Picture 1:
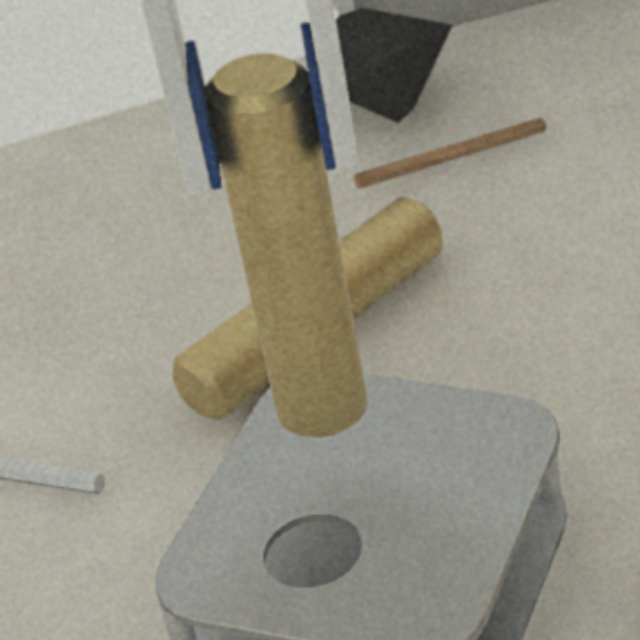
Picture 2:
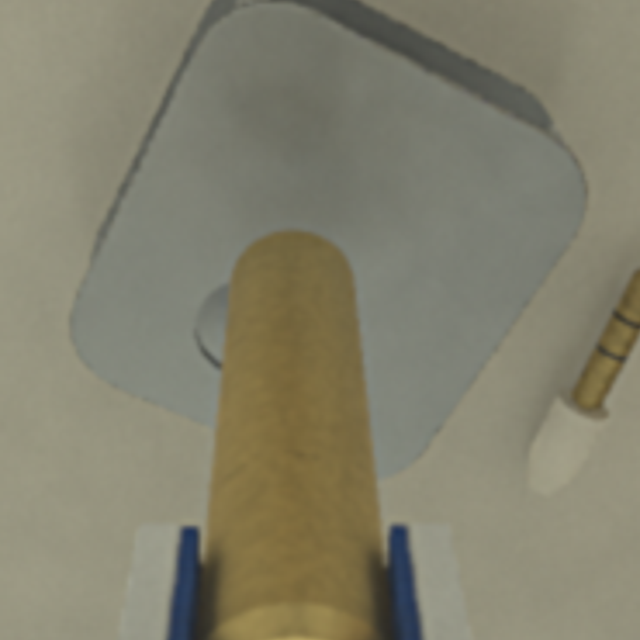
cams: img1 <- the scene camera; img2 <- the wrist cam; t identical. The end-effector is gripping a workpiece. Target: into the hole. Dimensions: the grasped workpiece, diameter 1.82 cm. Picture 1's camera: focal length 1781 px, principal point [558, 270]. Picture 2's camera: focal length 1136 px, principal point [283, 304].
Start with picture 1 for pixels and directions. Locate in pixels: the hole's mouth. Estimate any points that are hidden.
[312, 550]
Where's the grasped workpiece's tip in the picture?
[323, 413]
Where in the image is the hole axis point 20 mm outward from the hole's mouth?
[296, 477]
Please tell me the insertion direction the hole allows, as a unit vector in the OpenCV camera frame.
[0.07, 0.79, 0.62]
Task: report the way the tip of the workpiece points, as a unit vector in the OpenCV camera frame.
[0.07, 0.79, 0.62]
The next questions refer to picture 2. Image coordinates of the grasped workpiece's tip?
[292, 280]
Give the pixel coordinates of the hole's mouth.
[252, 329]
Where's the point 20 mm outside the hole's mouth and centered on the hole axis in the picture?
[249, 394]
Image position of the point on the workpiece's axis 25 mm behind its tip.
[293, 369]
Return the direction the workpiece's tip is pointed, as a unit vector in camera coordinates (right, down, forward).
[0.00, -0.47, 0.88]
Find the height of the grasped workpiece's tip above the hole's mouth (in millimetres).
18
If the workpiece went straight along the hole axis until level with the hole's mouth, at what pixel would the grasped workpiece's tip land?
[292, 228]
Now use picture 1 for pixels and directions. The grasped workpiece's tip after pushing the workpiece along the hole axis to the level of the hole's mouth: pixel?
[337, 478]
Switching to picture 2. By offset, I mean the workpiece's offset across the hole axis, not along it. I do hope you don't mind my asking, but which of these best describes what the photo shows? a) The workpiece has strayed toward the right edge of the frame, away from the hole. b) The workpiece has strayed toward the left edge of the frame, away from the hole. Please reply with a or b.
a
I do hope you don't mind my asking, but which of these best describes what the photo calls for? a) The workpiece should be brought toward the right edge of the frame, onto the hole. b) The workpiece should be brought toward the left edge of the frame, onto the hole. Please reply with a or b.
b
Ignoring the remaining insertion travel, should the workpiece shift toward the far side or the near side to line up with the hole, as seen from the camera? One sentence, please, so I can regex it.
It should shift toward the far side.
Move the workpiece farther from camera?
Yes
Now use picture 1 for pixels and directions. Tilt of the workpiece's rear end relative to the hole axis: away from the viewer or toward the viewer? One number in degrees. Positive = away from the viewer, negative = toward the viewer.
0
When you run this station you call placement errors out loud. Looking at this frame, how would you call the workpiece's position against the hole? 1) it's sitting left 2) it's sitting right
2
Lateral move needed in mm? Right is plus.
-8 mm
